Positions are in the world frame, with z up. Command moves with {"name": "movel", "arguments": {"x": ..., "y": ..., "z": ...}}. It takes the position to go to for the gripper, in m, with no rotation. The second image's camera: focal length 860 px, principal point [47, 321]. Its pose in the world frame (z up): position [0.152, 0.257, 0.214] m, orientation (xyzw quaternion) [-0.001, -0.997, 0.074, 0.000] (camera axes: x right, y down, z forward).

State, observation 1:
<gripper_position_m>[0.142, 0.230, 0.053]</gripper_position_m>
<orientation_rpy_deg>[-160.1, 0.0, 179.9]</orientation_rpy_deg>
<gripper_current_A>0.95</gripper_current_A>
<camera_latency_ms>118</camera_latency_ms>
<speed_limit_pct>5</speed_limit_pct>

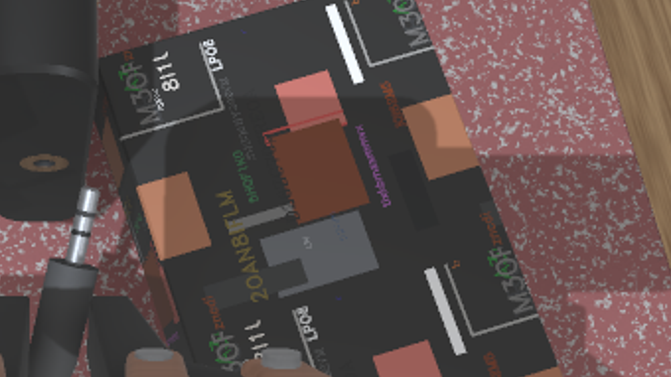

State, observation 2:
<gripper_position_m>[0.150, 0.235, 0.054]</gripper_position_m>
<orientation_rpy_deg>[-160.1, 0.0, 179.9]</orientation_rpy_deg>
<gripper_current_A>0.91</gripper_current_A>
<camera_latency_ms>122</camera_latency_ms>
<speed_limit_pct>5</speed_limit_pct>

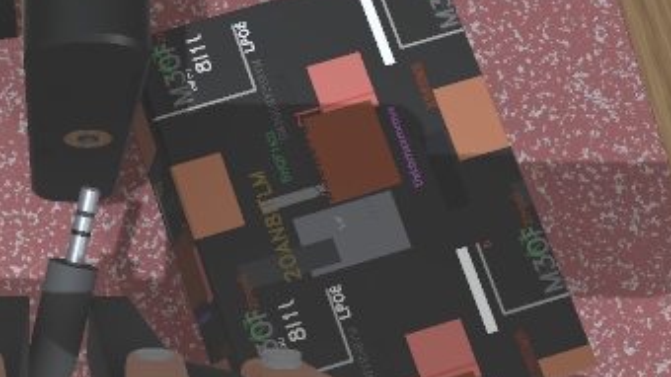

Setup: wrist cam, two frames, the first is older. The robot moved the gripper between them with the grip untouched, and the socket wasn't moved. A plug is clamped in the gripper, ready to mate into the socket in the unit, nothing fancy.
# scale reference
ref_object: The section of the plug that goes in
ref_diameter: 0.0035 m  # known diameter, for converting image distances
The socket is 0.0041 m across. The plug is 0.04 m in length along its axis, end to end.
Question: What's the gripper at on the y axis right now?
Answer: 0.235

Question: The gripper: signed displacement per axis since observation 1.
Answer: [0.008, 0.005, 0.001]

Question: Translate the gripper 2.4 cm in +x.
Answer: {"name": "movel", "arguments": {"x": 0.174, "y": 0.235, "z": 0.054}}
